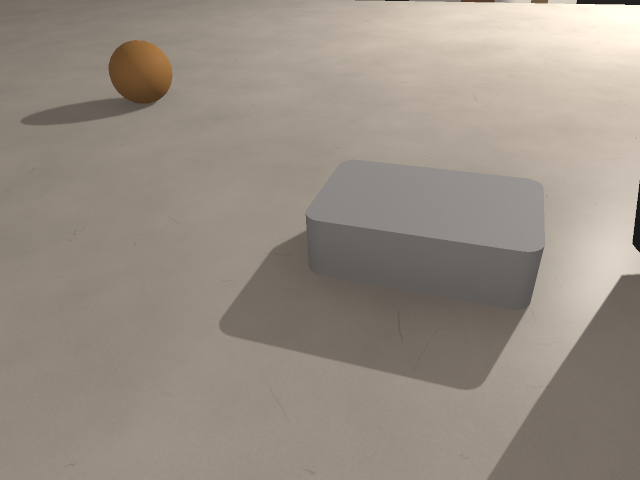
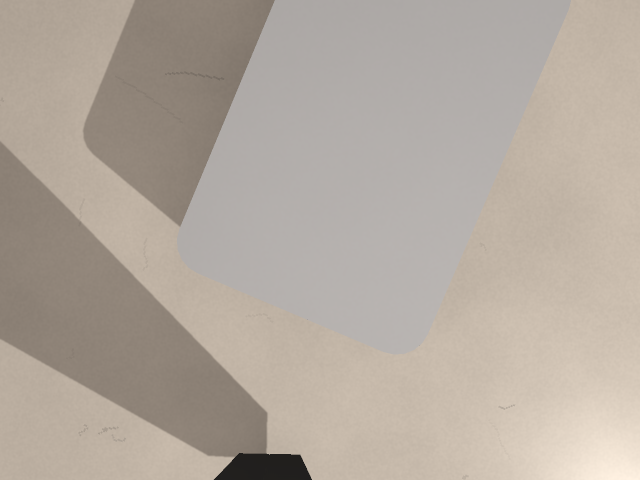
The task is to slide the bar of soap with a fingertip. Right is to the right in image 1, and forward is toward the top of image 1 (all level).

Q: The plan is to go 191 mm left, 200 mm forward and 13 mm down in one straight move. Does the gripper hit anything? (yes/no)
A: yes
